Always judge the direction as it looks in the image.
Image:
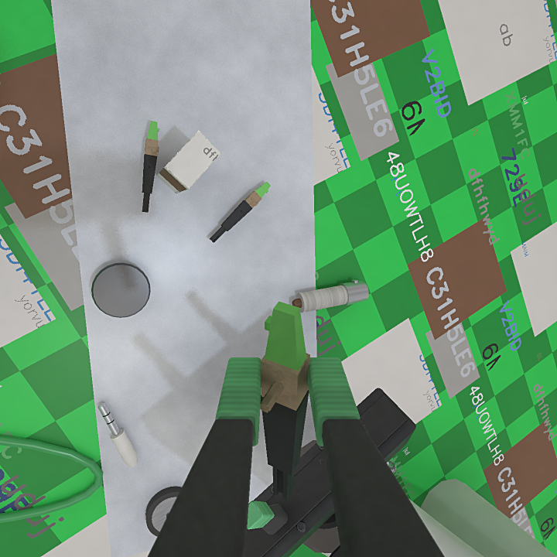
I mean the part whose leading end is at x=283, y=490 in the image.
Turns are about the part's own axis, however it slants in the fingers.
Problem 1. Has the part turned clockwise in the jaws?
yes

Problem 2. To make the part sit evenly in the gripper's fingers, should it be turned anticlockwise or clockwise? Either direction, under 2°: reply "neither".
anticlockwise
